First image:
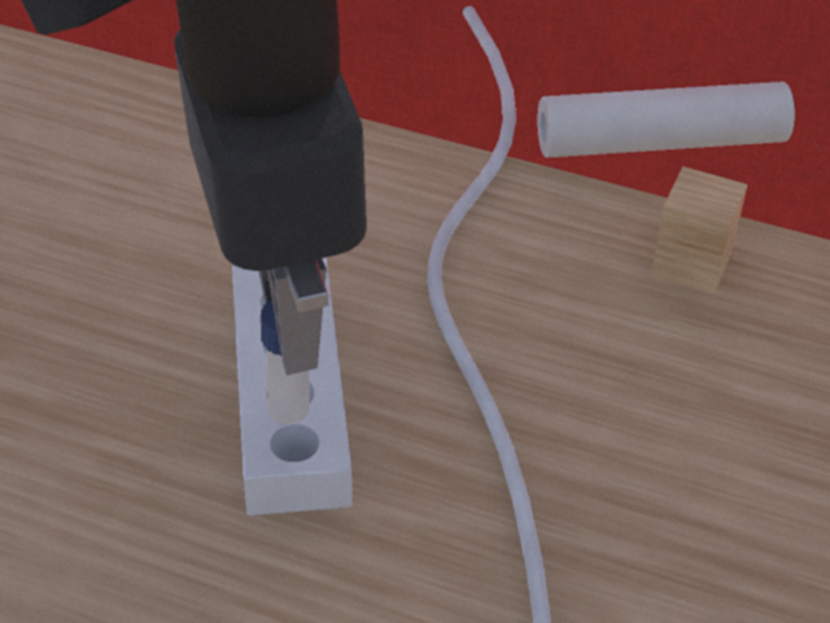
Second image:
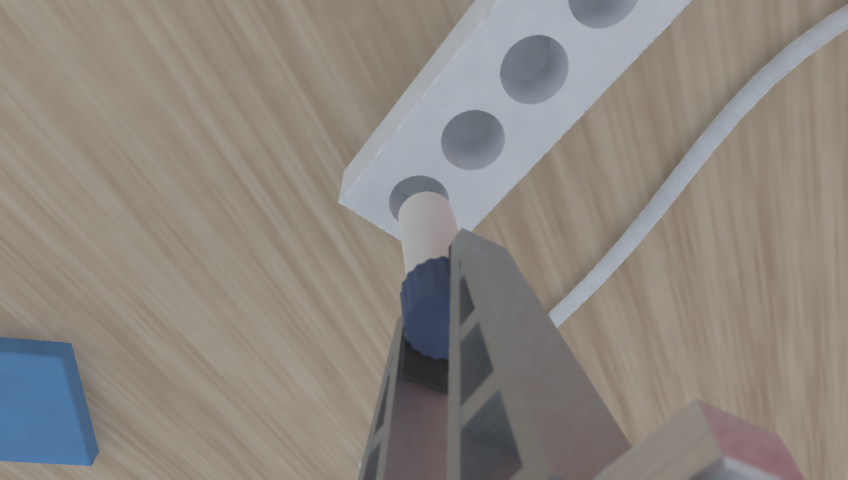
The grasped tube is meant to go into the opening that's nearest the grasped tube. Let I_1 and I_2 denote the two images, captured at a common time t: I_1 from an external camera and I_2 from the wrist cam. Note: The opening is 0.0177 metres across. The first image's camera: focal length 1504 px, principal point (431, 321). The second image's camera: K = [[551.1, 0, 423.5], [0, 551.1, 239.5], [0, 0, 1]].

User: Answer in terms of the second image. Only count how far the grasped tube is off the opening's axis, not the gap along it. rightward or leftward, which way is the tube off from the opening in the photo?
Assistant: rightward

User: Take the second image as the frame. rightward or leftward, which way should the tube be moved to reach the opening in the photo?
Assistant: leftward

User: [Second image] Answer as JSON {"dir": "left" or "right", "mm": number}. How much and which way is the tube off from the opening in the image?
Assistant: {"dir": "right", "mm": 1}

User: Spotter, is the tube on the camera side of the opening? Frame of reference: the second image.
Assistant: Yes

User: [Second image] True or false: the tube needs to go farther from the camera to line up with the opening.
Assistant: True

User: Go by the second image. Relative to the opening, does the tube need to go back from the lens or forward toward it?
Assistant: Back from the lens, 4 mm.

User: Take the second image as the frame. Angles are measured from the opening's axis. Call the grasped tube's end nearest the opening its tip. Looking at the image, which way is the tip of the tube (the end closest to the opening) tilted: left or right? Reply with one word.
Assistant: left

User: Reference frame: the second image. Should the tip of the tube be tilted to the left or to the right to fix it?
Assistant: The tip should be tilted to the right.

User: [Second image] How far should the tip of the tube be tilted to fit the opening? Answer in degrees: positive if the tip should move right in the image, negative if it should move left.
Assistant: +4°
